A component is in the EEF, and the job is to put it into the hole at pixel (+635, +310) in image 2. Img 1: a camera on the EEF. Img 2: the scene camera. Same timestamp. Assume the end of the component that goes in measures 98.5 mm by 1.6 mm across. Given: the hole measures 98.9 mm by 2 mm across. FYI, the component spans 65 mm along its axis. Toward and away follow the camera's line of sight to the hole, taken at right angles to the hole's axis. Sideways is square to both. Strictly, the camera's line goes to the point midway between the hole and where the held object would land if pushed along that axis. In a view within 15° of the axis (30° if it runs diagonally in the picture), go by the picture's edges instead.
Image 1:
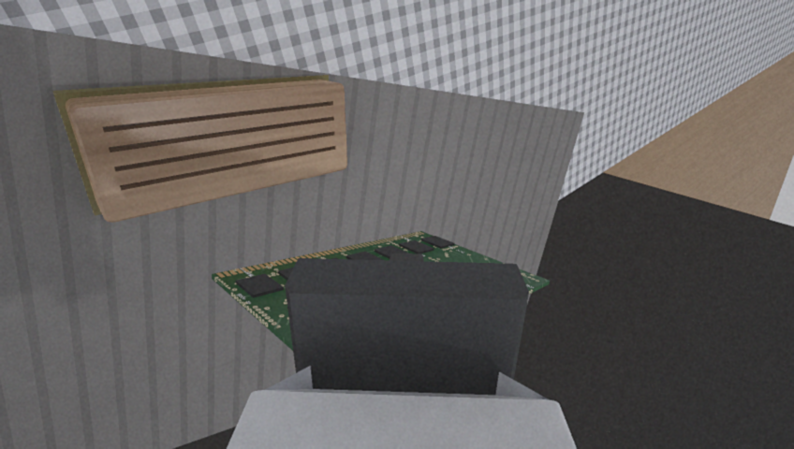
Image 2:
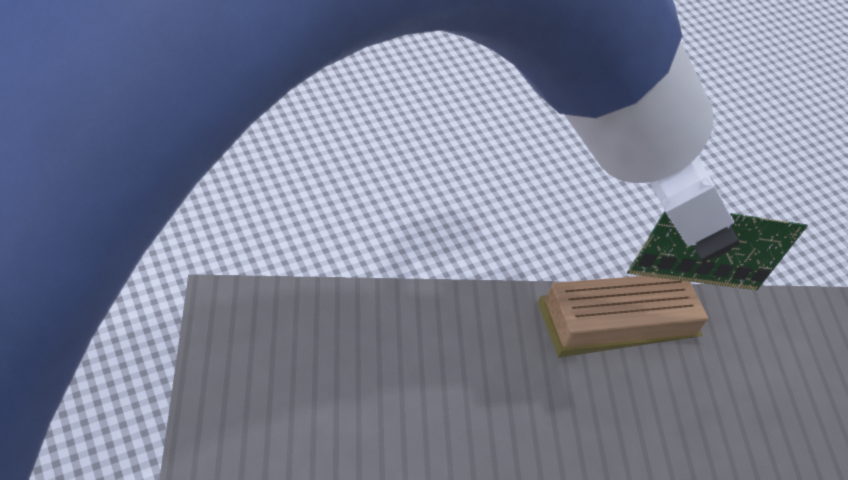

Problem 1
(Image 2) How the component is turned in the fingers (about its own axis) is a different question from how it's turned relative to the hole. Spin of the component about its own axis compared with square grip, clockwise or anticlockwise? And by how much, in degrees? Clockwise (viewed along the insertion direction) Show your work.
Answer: Across its leading end, its midline runs from [630, 273] to [753, 289]
Square in the fingers, that would run from [634, 283] to [748, 280]
So it's rolled about 10° clockwise
=> 10° clockwise
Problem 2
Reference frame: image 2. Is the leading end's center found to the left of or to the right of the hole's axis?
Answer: Right
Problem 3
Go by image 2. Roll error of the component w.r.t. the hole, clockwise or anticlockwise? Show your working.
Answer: Across its leading end, its midline runs from [630, 273] to [753, 289]
Matched to the hole, that would run from [634, 283] to [748, 280]
So it's rolled about 10° clockwise
=> Clockwise
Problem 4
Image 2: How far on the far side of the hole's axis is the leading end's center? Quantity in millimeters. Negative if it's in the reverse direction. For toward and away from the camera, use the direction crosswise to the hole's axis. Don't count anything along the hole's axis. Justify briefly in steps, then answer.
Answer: Image 2: leading end at [693, 281], hole at [635, 310]
Image 1: leading end at [338, 249], hole at [244, 164]
Let g be the gap along the axis, d the offset away from image 2's camera, and s the offset to the right in image 2
s ≈ 22.6 mm
In image 2 it looks 36.8 mm out along the axis: 0.68 g + 0.73 d - 0.02 s = 36.8
In image 1 it looks 9.0 mm across the axis (down is positive): -1.0 d + 0.08 s = 9.0
Solving: g = 62.5 mm, d = -7.2 mm
=> -7.2
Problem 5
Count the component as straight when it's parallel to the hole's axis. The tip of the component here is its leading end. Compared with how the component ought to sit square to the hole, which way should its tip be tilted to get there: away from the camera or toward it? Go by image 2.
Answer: Away from the camera
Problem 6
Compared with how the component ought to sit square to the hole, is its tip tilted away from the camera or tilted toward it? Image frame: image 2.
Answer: Toward it
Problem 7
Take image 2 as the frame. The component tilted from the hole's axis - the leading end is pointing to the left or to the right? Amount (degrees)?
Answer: 1° left
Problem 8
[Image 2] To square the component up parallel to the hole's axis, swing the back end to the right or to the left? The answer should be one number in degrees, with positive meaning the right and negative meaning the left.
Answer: -1
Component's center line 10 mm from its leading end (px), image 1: [354, 258]
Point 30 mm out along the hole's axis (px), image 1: [272, 182]
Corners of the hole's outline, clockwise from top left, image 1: [125, 184], [332, 146], [332, 150], [127, 189]
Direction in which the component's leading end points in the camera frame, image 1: [-0.70, -0.28, 0.66]
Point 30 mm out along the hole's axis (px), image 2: [650, 286]
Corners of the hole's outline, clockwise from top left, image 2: [577, 315], [690, 304], [691, 306], [578, 317]
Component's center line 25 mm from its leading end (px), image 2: [710, 257]
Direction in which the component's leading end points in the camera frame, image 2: [-0.25, 0.68, 0.69]
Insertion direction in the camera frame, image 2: [-0.18, 0.64, 0.74]
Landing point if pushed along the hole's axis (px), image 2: [659, 333]
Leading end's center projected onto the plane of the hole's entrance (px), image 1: [270, 202]
